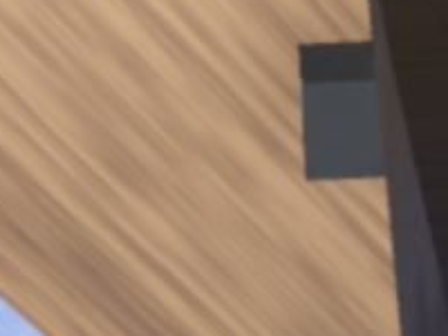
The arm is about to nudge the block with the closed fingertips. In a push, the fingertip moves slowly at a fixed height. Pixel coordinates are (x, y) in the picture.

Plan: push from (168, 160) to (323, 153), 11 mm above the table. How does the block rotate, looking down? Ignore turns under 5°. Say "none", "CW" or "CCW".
CCW
